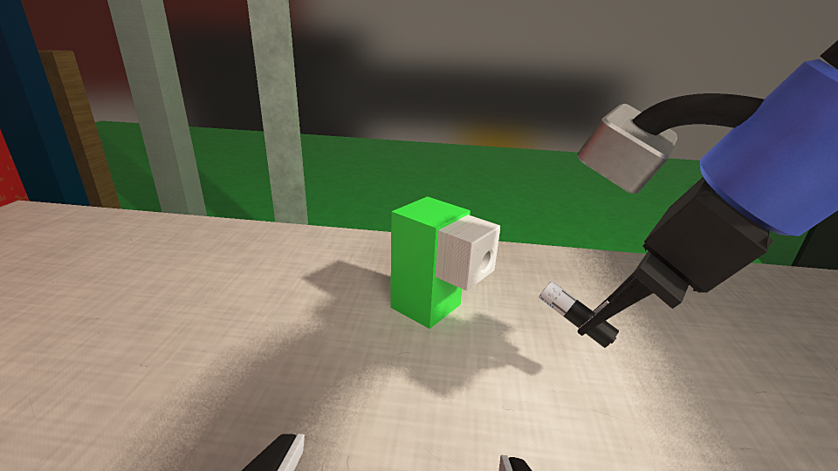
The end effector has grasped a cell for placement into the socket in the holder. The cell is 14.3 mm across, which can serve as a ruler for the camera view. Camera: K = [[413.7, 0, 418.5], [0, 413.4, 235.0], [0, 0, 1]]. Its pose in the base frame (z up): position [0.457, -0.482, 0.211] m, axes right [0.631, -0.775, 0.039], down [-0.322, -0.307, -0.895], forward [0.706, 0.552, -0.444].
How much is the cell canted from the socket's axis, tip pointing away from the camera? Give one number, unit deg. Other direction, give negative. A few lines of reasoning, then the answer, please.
If it were straight, the cell would be seen about 75° from end-on
It's seen about 86° from end-on
Its tail end leans 86 - 75 = 11° further from the camera, so its tip points nearer to the camera
Answer: -11
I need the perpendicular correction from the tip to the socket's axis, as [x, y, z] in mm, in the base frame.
[1.9, 0.0, 2.4]
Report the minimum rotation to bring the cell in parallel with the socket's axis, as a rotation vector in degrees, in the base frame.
[-19, 0, 0]
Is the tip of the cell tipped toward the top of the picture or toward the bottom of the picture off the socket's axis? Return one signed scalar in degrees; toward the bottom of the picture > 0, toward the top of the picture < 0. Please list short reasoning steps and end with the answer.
Tip at (545, 289)
50 mm back along its center line: (612, 339)
If it were straight, that would be at (623, 320)
The difference has a component of 22.4 px toward the bottom of the picture
At about 1.63 px/mm, that's 22.4 / 1.63 = 13.7 mm
Its tail end leans asin(13.7 / 50) = 16° that way, so its tip points toward the top of the picture
Answer: -16
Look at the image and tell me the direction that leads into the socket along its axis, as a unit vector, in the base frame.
[0.00, 1.00, 0.00]
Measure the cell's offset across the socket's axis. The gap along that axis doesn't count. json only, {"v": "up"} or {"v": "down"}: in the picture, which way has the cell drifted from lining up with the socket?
{"v": "down"}
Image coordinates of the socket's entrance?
(487, 261)
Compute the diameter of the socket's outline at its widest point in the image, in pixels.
20 px
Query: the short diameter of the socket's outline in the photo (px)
8 px
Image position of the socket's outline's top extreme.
(491, 252)
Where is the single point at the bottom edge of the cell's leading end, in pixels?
(538, 297)
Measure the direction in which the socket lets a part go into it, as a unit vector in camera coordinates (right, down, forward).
[-0.78, -0.31, 0.55]
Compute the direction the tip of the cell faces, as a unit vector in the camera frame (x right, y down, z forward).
[-0.72, -0.58, 0.37]
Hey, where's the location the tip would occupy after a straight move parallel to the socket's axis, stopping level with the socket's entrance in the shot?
(485, 265)
